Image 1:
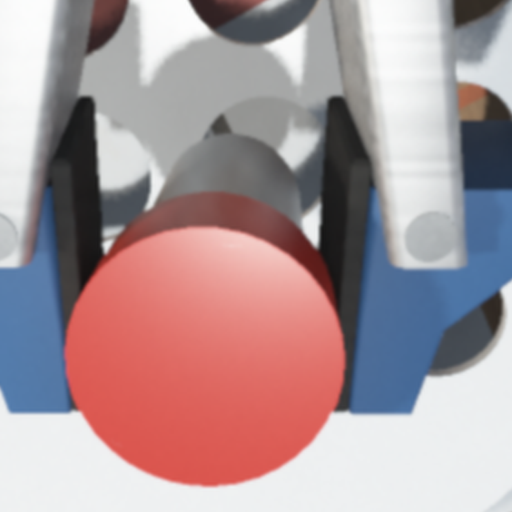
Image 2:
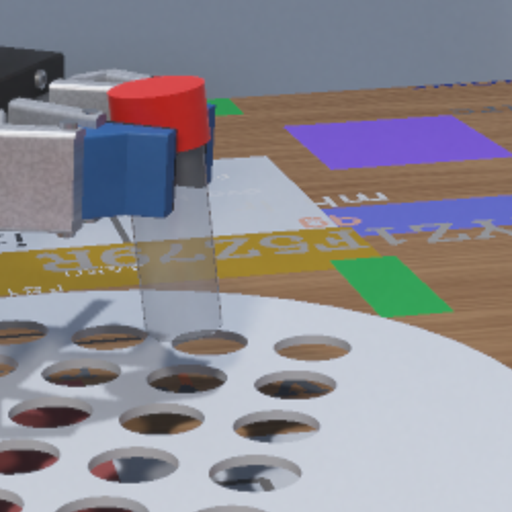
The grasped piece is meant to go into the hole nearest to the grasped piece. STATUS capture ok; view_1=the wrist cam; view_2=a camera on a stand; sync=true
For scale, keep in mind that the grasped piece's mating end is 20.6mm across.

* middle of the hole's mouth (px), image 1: (265, 166)
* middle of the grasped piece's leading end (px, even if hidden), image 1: (230, 203)
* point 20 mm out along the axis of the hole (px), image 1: (268, 203)
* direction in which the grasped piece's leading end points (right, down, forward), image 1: [0.06, -0.41, 0.91]
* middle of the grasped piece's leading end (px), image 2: (184, 330)
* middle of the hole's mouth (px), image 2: (186, 378)
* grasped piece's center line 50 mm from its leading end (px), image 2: (162, 145)
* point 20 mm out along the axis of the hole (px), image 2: (185, 308)
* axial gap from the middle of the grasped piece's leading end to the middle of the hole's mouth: 15.8 mm
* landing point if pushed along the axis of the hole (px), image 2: (185, 385)
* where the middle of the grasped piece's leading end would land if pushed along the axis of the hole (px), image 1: (231, 174)

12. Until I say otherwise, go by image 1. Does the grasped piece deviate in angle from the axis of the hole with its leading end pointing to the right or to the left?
right

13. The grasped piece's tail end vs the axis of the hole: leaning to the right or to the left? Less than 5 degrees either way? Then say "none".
none

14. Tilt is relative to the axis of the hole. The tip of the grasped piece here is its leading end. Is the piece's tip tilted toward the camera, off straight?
No.

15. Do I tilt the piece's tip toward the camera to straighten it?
Yes.

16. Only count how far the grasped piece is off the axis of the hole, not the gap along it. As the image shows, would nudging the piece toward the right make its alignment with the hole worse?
No

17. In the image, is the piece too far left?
Yes

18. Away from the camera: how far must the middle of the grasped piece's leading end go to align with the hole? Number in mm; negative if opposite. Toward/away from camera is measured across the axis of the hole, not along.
-1.1
